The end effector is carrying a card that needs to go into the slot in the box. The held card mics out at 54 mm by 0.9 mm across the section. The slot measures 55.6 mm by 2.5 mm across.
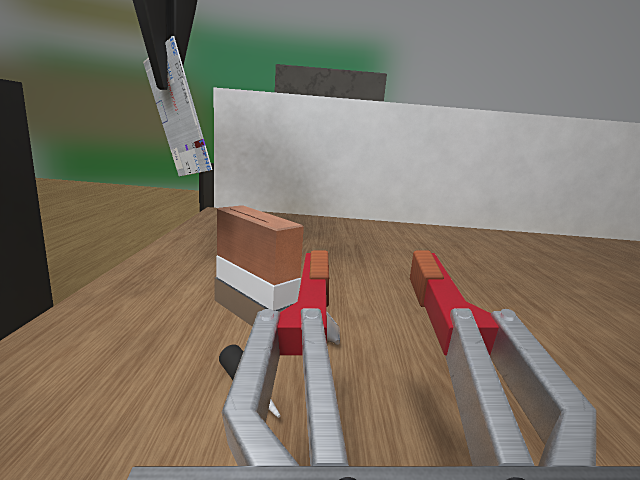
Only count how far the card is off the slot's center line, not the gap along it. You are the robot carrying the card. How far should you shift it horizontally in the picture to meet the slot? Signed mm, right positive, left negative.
+40.7 mm
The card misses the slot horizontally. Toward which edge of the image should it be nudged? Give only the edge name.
right
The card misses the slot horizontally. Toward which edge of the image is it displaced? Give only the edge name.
left
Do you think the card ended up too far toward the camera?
Yes
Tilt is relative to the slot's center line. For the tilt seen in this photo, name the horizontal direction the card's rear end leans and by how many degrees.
Left, 16°
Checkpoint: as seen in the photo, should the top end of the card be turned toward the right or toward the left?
right
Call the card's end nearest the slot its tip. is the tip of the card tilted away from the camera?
no
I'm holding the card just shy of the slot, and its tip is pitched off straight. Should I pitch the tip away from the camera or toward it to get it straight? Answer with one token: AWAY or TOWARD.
AWAY
